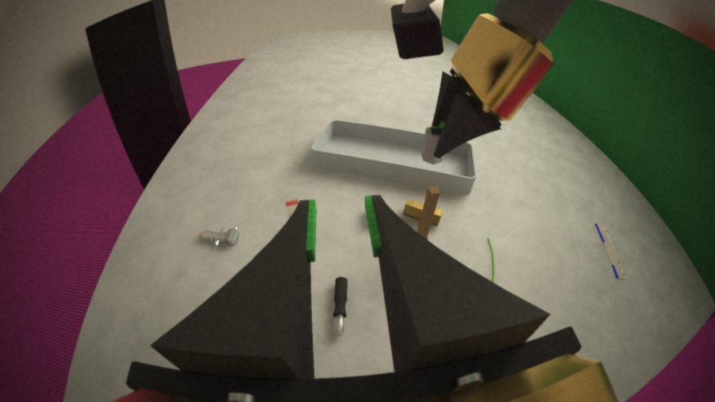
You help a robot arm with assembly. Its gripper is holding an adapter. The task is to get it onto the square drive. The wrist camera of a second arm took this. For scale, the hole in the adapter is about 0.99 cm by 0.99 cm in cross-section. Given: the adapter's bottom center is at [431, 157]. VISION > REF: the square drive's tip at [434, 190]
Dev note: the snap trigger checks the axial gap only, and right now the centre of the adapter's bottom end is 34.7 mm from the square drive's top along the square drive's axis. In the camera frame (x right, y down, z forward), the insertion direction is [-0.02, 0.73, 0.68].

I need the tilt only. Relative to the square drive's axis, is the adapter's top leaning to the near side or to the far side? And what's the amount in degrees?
Near side, 3 deg
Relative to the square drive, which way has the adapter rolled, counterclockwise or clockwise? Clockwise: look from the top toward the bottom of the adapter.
Clockwise
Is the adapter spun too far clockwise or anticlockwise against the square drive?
clockwise
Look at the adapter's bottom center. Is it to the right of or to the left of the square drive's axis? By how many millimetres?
Left, 8.8 mm
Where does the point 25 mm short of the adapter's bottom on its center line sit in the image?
[436, 133]
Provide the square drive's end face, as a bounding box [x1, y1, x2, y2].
[427, 186, 440, 193]
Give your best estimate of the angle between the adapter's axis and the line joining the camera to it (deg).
55 deg
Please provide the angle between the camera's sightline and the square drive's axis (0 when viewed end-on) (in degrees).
52 deg
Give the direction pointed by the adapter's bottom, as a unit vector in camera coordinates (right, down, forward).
[-0.01, 0.70, 0.72]
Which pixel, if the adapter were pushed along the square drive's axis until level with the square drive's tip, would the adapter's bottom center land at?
[424, 188]
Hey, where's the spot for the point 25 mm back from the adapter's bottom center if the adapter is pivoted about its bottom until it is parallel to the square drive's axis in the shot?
[436, 132]
